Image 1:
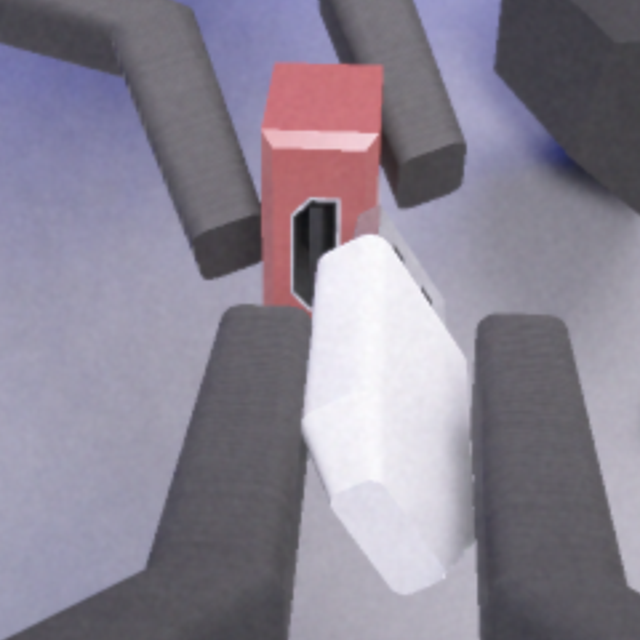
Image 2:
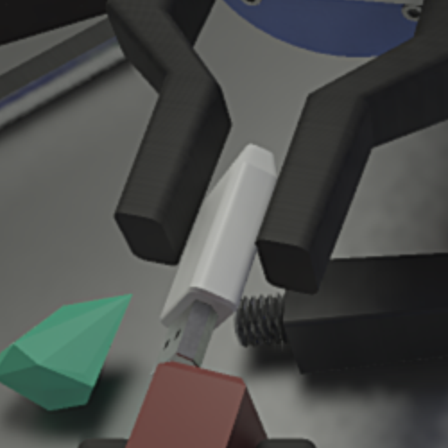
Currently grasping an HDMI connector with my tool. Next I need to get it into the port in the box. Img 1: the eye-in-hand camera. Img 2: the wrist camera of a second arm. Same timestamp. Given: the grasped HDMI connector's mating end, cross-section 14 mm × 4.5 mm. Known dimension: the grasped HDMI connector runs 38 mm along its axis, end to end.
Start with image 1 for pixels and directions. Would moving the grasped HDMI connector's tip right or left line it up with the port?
Left
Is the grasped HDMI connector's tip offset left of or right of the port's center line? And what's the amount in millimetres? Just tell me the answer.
Right, 8.7 mm
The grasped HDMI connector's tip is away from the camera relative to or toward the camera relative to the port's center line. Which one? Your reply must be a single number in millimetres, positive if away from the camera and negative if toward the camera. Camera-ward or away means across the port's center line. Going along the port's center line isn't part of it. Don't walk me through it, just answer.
-2.3
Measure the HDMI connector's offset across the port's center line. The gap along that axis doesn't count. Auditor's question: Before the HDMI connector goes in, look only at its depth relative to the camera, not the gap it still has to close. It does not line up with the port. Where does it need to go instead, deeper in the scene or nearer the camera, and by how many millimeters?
Deeper in the scene, 2.3 mm
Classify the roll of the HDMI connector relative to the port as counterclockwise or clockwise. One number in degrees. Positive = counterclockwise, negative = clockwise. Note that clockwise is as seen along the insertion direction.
31
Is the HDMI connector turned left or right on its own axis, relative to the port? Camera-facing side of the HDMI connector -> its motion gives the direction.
Left
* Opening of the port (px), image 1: (314, 254)
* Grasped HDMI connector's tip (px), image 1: (394, 260)
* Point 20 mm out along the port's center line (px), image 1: (299, 382)
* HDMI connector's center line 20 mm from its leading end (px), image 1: (391, 388)
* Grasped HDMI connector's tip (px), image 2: (176, 371)
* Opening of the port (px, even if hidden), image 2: (227, 408)
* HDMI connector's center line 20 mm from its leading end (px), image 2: (217, 255)
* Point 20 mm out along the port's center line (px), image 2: (267, 289)
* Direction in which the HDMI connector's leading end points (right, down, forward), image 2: [-0.32, 0.81, -0.50]
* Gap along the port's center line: 2.9 mm
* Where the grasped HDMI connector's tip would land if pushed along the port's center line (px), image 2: (169, 389)
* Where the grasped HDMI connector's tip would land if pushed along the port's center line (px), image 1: (395, 243)
